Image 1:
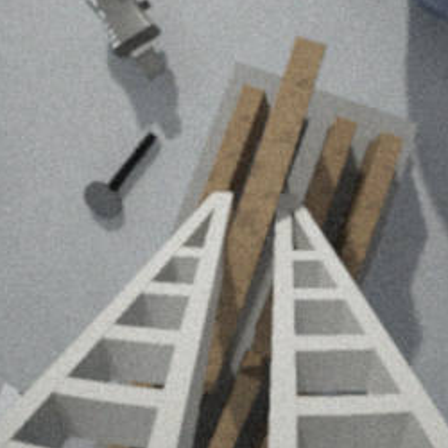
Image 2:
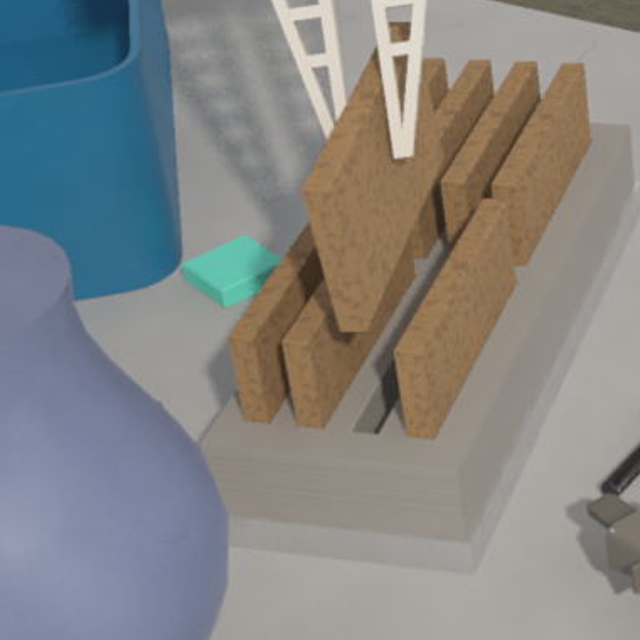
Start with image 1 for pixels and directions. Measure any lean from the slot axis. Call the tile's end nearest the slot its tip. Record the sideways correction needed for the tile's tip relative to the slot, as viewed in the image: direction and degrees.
Right, 4°

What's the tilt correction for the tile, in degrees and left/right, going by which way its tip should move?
4° right

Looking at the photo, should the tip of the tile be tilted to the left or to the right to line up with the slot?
To the right.

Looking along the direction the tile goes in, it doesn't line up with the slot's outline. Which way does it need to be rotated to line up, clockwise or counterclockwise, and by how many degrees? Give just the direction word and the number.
clockwise 2

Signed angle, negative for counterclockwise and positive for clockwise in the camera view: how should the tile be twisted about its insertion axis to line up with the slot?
2°

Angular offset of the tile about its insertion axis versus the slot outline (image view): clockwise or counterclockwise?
counterclockwise

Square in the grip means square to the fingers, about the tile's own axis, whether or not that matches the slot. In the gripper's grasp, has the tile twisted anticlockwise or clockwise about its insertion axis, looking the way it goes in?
Clockwise

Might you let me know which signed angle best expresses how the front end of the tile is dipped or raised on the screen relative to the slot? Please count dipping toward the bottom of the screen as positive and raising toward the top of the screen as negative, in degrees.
+5°
